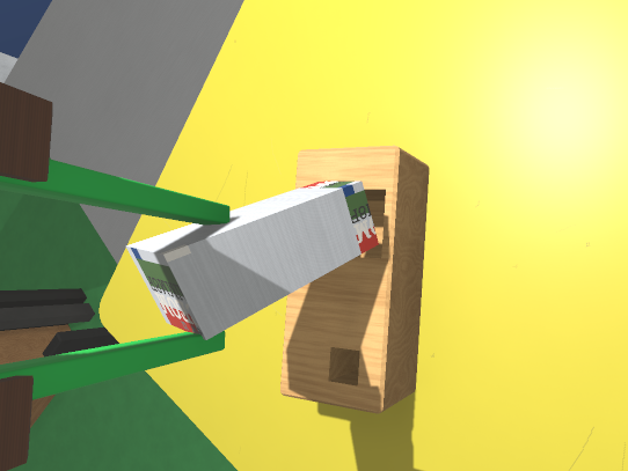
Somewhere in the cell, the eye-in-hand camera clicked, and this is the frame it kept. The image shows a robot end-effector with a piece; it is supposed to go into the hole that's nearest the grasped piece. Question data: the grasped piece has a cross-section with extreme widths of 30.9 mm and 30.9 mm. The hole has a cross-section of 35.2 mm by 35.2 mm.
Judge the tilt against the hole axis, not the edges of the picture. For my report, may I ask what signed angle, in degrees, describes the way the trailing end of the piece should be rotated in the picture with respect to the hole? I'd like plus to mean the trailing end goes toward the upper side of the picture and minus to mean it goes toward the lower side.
+30°
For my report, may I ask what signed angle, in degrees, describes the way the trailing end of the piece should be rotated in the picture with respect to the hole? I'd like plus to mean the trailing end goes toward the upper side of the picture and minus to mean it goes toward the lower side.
+30°
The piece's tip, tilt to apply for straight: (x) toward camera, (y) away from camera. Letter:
y
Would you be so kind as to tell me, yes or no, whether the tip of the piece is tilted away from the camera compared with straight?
No
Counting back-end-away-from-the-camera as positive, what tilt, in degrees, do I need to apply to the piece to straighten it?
-11 degrees
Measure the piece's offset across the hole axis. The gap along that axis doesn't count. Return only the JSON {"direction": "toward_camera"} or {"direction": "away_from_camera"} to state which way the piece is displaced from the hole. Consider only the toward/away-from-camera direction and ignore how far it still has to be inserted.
{"direction": "toward_camera"}
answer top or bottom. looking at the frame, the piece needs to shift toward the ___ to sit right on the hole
bottom
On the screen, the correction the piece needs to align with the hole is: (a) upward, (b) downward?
(b) downward
